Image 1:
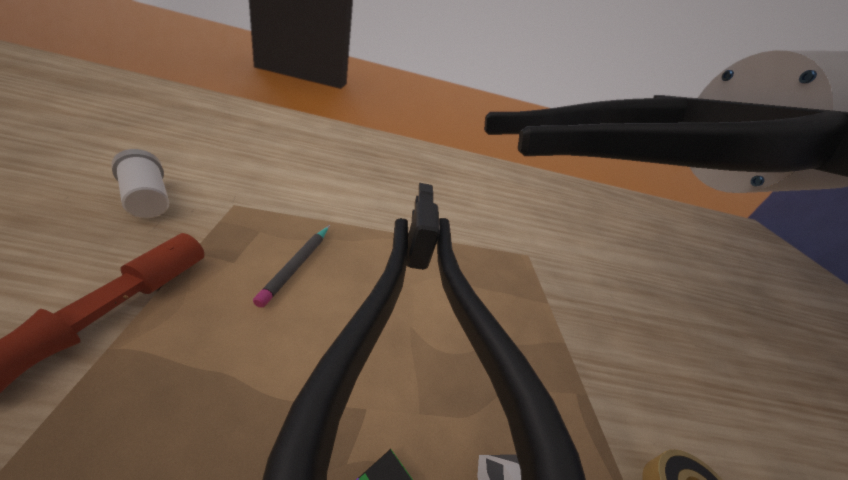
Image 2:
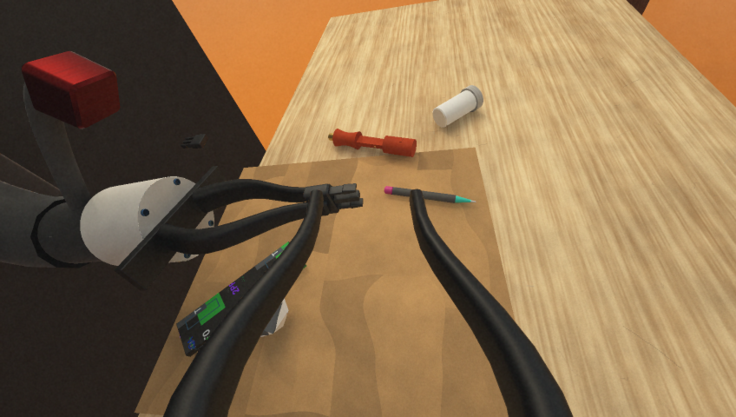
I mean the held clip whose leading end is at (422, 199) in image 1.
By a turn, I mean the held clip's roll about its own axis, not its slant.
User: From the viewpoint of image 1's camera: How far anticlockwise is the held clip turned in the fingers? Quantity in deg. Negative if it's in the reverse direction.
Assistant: -13
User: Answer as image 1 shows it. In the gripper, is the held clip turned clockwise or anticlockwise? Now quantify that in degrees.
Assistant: Clockwise, 13°
